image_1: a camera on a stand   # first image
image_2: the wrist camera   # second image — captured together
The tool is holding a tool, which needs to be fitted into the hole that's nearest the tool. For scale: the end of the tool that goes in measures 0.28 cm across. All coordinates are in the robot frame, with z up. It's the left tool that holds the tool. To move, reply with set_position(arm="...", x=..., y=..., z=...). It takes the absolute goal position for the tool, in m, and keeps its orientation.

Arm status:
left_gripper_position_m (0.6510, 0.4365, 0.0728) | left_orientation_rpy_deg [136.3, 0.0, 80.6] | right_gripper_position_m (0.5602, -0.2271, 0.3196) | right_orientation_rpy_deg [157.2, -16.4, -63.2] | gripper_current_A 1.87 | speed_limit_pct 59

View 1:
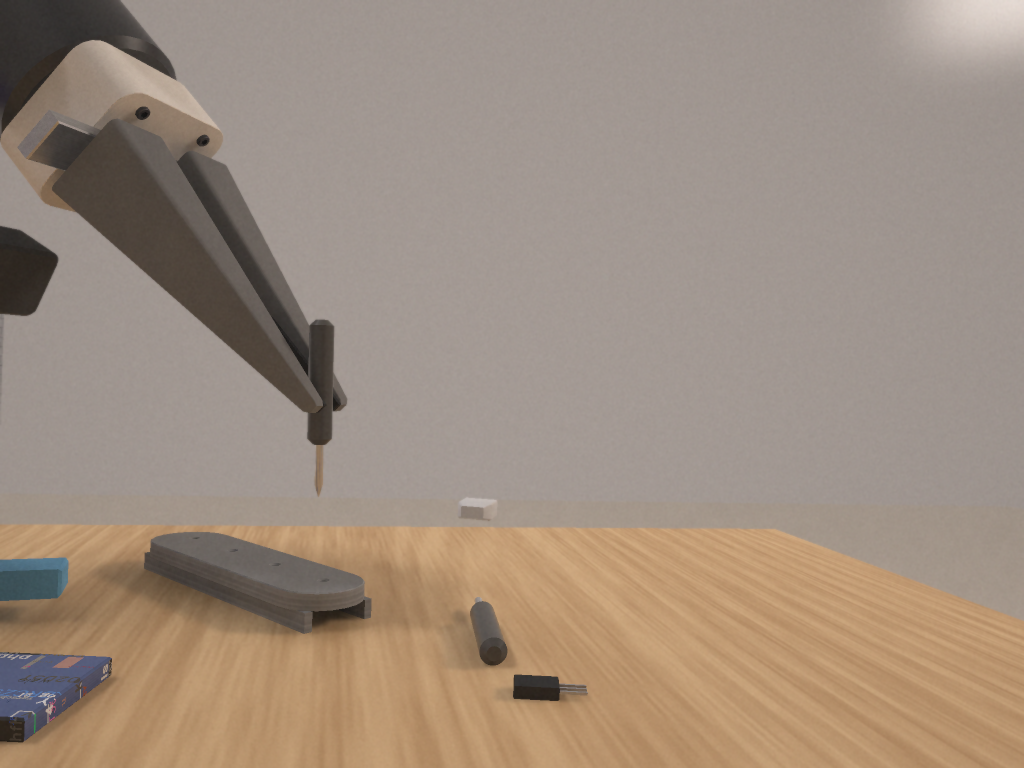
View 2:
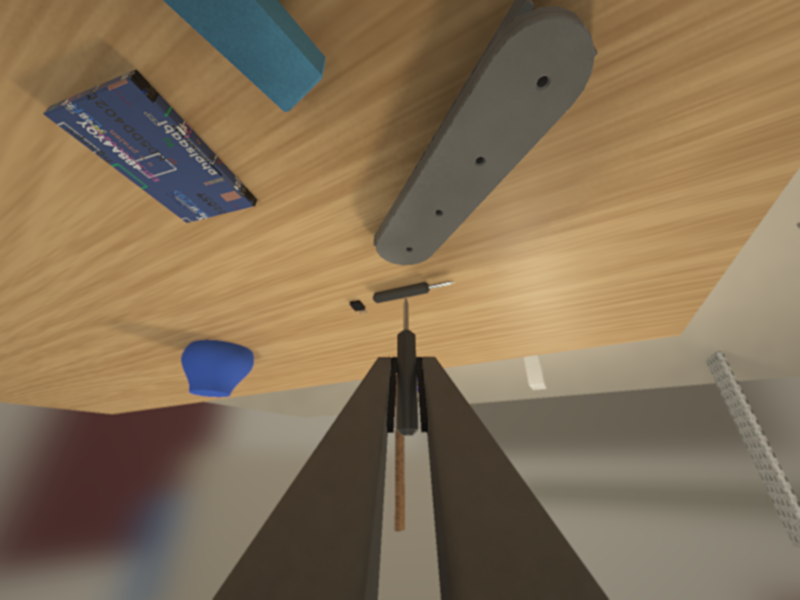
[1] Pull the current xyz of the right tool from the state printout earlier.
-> (0.5602, -0.2271, 0.3196)

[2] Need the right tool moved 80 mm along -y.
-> set_position(arm="right", x=0.5602, y=-0.3071, z=0.3196)
